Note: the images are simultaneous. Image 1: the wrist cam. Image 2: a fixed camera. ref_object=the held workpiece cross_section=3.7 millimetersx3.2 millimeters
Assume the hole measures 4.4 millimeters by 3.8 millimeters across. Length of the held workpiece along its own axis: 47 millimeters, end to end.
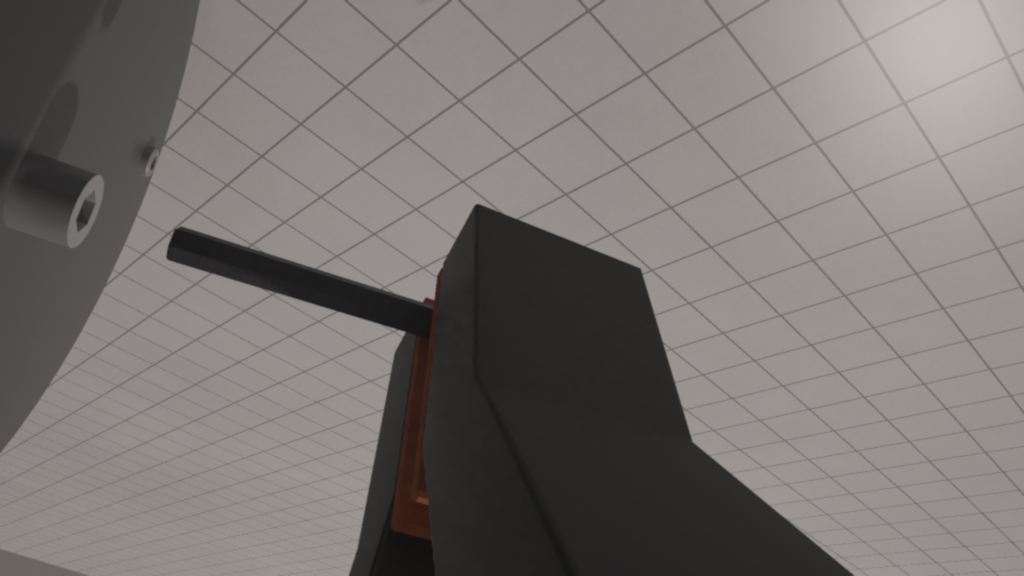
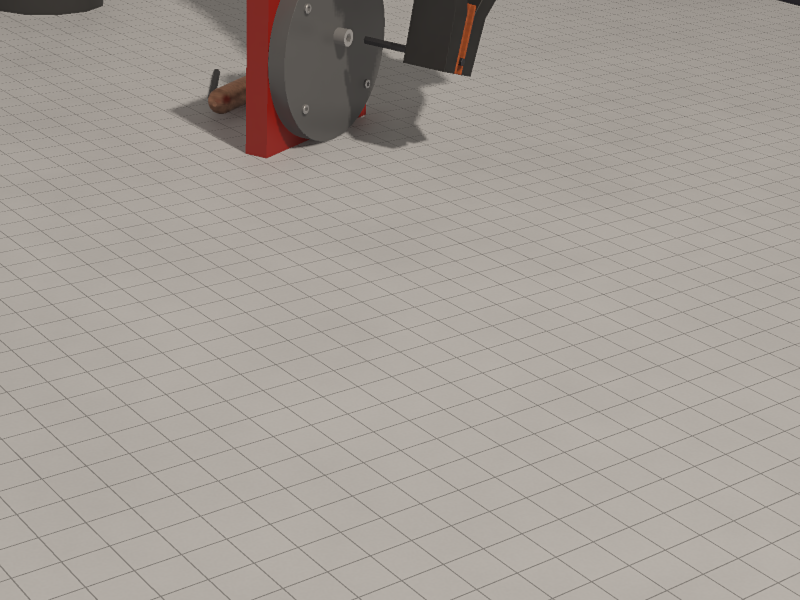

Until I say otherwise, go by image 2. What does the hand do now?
Swing the held workpiece's tail end 2° up in the image, pivoting on its tip. Roll it 16° counterclockwise, as seen from its tail end. Then guide it straight in.
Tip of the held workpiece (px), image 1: [172, 242]
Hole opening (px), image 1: [86, 211]
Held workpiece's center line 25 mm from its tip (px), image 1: [414, 317]
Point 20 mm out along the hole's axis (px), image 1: [291, 281]
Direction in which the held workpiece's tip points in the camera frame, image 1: [-0.92, -0.30, -0.26]
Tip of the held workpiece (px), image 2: [365, 39]
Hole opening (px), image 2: [348, 37]
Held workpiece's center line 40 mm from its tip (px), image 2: [447, 58]
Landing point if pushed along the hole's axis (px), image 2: [349, 36]
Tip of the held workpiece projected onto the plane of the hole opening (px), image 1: [84, 212]
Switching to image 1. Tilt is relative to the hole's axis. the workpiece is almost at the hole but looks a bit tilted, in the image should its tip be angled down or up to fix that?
its tip should be angled up.
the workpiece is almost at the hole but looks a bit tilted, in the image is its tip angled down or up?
its tip is angled down.
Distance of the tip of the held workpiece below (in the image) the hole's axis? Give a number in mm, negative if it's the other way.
0.1
